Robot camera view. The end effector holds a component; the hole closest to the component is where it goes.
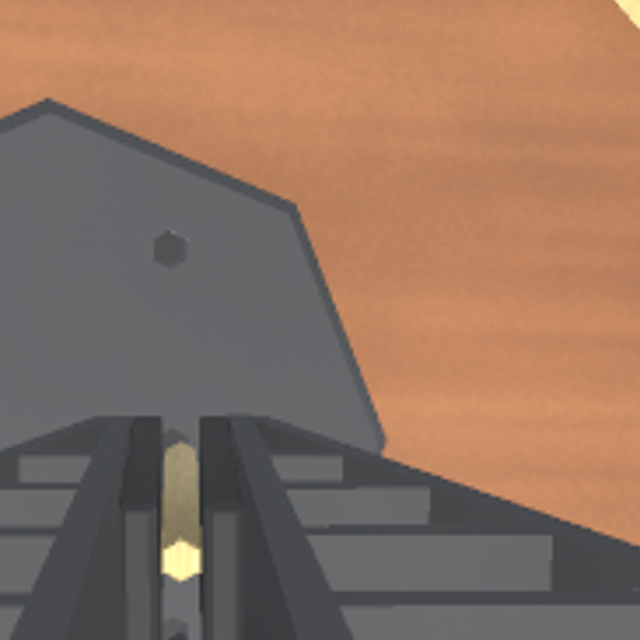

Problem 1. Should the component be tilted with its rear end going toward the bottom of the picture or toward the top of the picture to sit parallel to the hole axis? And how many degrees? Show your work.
Tip at [180, 458]
30 mm back along its center line: [181, 537]
If it were straight, that would be at [248, 531]
The difference has a component of 4.9 px toward the bottom of the picture
At about 12.33 px/mm, that's 4.9 / 12.33 = 0.4 mm
Its rear end leans asin(0.4 / 30) = 1° that way, so its tip points toward the top of the picture
Answer: Up, 1°

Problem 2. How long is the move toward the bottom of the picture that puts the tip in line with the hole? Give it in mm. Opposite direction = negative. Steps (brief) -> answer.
Tip at [180, 458], hole at [172, 447]
Gap along the axis ≈ 4.9 mm
Pushed straight in, it lands at [172, 449]
Its miss has a component of 2.0 px toward the bottom of the picture
Scale that way ≈ 9.66 px/mm
Offset = 2.0 / 9.66 = 0.2 mm
Answer: -0.2

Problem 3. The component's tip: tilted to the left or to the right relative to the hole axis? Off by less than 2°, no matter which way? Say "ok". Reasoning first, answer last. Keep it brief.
Tip at [180, 458]
30 mm back along its center line: [181, 537]
If it were straight, that would be at [248, 531]
The difference has a component of 66.5 px to the left
At about 12.47 px/mm, that's 66.5 / 12.47 = 5.3 mm
Its rear end leans asin(5.3 / 30) = 10° that way, so its tip points to the right
Answer: Right
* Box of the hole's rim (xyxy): [155, 429, 188, 465]
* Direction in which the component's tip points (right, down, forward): [0.00, -0.22, 0.98]
